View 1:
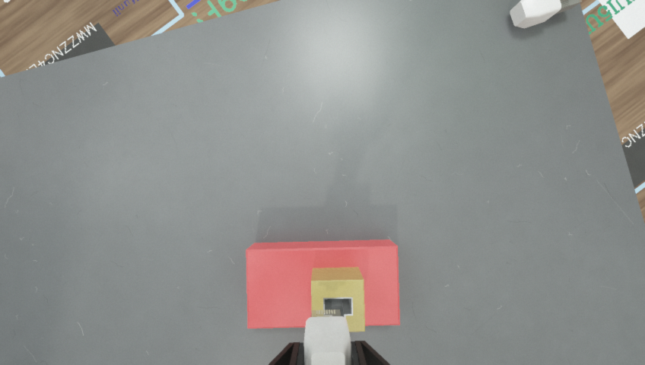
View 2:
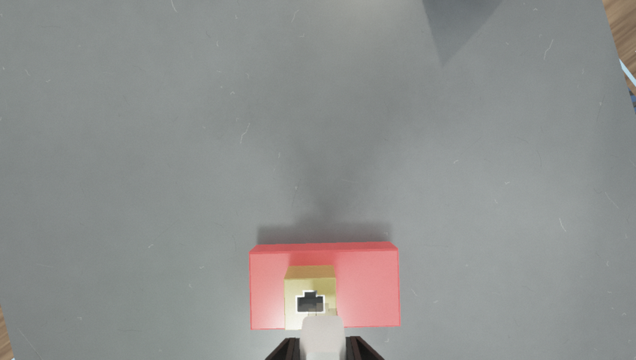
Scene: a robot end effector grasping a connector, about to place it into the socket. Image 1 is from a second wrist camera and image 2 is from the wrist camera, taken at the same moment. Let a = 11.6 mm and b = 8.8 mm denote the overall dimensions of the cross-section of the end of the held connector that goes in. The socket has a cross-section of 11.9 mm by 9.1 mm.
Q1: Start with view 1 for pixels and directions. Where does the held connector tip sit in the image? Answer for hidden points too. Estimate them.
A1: (325, 317)

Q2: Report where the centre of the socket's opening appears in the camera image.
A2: (338, 306)

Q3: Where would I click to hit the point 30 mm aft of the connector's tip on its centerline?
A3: (328, 362)

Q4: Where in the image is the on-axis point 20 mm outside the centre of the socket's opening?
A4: (340, 328)

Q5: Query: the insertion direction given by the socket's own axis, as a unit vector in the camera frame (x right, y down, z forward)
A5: [0.00, 0.02, 1.00]

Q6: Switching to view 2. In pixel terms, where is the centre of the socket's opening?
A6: (310, 304)

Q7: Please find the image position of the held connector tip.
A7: (322, 316)

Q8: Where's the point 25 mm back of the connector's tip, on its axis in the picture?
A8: (323, 352)

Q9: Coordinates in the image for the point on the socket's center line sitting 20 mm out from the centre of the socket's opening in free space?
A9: (308, 326)

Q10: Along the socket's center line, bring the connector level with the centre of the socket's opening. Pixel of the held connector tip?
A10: (322, 304)

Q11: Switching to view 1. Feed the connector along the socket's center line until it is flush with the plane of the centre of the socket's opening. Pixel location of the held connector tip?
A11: (325, 306)

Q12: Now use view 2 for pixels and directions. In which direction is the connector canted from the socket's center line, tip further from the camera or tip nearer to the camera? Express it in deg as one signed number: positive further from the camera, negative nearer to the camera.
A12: 0

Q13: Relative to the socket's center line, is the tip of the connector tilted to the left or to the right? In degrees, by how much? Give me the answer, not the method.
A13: right, 1°

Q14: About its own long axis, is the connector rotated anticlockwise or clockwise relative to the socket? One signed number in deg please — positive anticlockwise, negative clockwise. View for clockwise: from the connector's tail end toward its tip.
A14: 0

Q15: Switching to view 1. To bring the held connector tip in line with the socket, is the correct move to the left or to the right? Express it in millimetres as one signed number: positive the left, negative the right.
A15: -5.5
